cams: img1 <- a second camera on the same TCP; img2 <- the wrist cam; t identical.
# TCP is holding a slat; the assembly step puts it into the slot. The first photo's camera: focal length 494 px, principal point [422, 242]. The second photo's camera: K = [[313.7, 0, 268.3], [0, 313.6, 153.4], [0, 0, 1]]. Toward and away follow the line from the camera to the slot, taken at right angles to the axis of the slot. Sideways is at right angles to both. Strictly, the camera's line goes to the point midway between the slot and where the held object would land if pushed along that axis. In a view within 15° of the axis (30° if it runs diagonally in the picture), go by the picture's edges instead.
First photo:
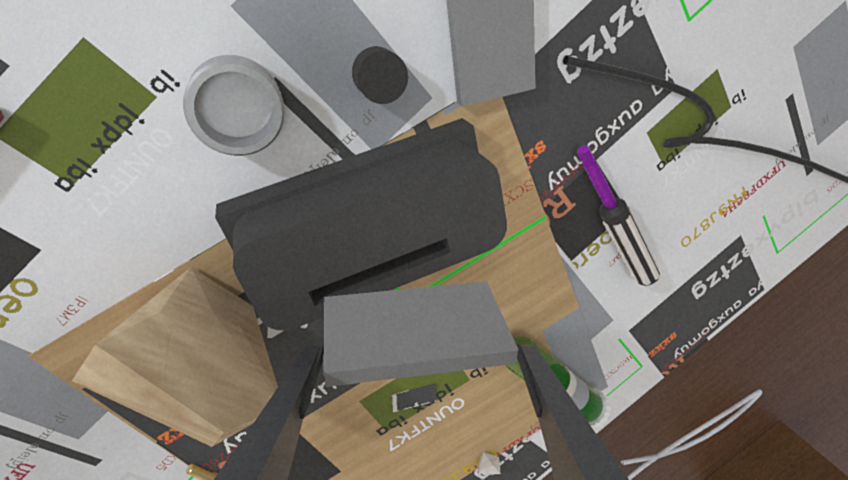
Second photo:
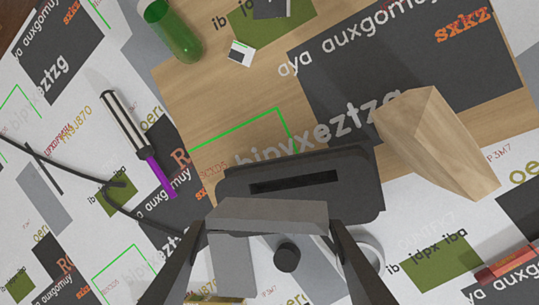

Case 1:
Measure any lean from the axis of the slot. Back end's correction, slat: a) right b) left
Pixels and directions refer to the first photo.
a
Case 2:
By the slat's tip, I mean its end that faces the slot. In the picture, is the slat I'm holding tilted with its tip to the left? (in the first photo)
No
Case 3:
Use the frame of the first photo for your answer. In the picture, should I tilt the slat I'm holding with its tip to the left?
Yes
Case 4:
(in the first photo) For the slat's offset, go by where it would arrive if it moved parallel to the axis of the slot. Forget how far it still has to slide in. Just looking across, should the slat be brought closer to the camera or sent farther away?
farther away
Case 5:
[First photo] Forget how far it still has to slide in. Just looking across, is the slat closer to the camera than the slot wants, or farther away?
closer
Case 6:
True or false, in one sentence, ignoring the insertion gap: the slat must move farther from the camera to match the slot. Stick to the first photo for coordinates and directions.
True, it must move farther from the camera.
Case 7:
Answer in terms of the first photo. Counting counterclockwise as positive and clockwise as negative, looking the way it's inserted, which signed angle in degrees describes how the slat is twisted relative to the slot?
-13°
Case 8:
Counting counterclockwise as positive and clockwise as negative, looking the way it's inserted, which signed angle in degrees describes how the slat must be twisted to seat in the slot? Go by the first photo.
13°
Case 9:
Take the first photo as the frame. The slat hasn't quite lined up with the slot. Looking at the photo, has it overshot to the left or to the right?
It has overshot to the right.
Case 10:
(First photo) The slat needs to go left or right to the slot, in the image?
Left
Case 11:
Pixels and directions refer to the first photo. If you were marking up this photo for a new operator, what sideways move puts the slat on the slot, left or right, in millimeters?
Left, 5.4 mm
